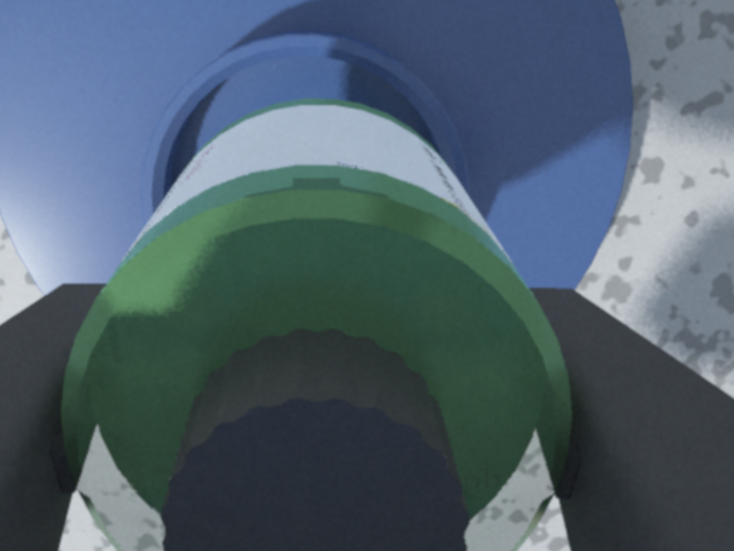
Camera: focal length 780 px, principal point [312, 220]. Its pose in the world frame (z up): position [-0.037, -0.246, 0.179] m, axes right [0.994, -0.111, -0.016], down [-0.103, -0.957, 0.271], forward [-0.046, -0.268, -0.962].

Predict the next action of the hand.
It's lined up and straight, so guide it straight in.

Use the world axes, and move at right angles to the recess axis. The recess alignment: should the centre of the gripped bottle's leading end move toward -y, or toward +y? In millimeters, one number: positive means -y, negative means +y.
0

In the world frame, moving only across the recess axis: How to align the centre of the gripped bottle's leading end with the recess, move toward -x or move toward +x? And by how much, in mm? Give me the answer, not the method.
-x, 3 mm

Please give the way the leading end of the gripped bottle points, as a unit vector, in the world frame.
[0.00, 0.03, -1.00]

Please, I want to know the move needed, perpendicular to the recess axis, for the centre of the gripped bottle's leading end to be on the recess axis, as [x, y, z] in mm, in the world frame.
[-3.0, -0.4, 0.0]

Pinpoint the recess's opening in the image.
[304, 202]

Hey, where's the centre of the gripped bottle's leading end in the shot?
[317, 247]

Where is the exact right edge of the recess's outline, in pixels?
[448, 203]

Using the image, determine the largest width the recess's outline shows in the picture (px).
286 px

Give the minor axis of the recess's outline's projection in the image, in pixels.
276 px

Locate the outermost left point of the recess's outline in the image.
[161, 202]

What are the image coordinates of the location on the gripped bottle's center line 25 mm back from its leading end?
[316, 310]

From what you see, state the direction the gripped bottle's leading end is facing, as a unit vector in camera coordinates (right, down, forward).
[0.01, -0.30, 0.95]

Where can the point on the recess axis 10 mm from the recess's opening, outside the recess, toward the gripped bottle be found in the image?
[303, 216]

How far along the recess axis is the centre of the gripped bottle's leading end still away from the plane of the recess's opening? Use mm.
Hard to tell from nearly end-on: about 30 to 46 mm. A side view would settle it.

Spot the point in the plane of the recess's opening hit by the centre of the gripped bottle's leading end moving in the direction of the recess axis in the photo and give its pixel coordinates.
[319, 199]

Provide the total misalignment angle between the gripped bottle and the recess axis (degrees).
2°
